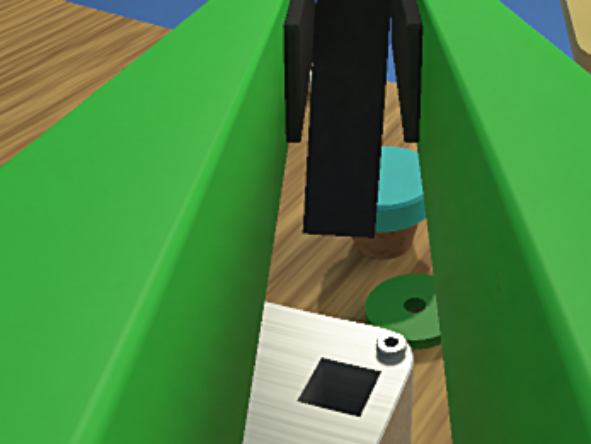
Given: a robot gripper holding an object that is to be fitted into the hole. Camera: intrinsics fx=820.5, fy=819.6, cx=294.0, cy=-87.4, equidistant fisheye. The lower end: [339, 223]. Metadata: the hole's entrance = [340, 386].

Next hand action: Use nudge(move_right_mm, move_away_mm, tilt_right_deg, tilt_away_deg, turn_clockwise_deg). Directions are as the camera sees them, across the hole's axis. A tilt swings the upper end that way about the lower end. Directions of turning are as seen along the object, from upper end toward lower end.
nudge(-1.3, -3.2, -6, -17, 19)
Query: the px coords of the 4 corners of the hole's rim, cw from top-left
[321, 357], [382, 371], [360, 417], [296, 401]
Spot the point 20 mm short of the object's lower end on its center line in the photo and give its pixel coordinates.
[346, 110]
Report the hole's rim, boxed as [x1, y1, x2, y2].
[296, 357, 382, 417]
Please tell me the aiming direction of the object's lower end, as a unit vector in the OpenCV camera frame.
[-0.05, 1.00, -0.01]
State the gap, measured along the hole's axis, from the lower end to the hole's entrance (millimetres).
39.0
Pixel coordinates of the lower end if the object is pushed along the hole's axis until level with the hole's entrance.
[346, 374]
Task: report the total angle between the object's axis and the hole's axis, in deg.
18
